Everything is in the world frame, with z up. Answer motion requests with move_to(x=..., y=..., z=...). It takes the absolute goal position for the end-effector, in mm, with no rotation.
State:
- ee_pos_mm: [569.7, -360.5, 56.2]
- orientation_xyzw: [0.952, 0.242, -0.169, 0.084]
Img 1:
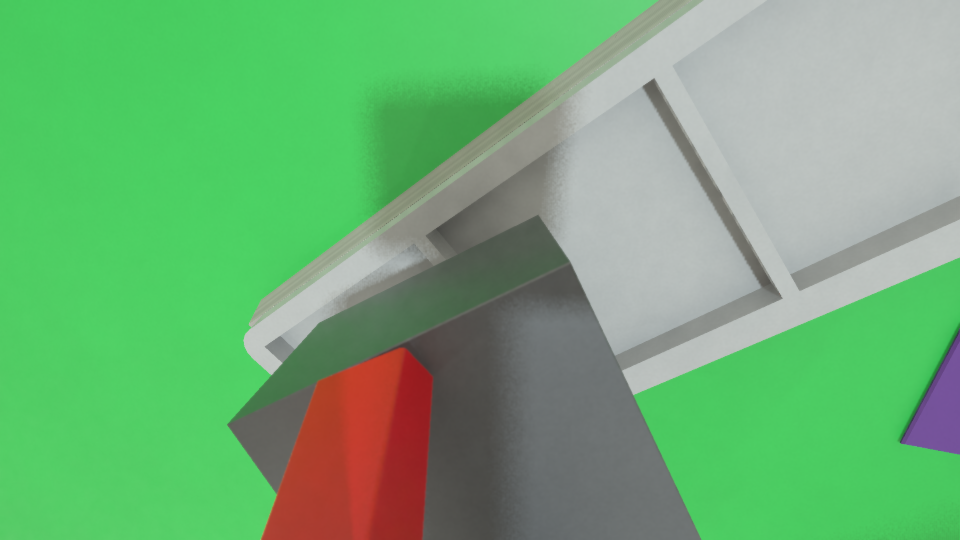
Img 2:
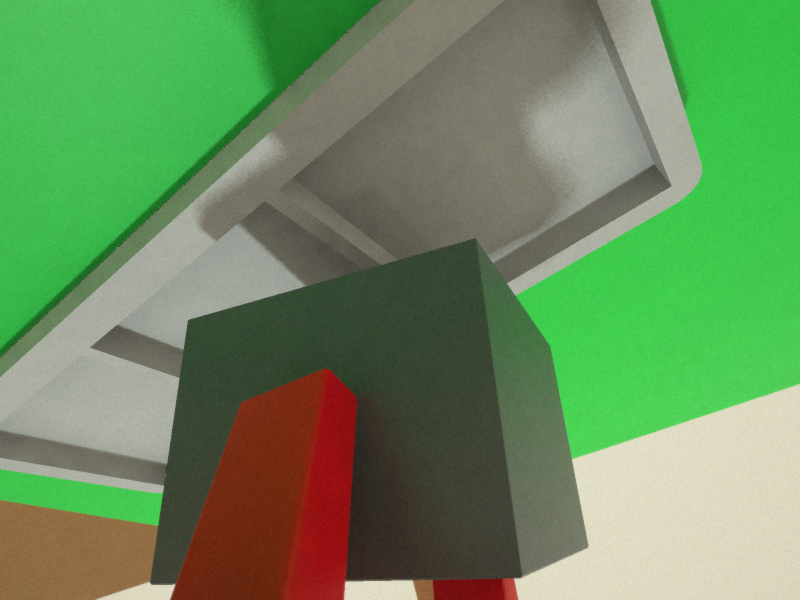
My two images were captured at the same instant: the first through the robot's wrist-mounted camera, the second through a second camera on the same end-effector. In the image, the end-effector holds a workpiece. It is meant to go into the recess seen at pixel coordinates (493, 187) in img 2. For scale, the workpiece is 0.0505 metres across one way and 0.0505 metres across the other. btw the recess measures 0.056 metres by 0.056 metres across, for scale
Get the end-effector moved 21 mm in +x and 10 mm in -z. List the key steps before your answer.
Now at [569.7, -360.5, 56.2]
Move by [21.0, 0.0, -10.0]
x: 569.7 + 21.0 = 590.7
y: -360.5 + 0.0 = -360.5
z: 56.2 - 10.0 = 46.2
Answer: move_to(x=590.7, y=-360.5, z=46.2)

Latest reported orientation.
[0.952, 0.242, -0.169, 0.084]
